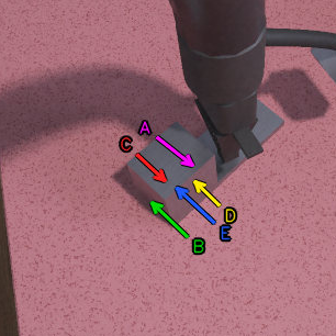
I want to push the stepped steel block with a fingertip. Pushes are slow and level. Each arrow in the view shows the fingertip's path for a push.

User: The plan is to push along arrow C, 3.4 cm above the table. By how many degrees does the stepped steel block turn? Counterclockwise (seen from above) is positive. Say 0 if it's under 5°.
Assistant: 20
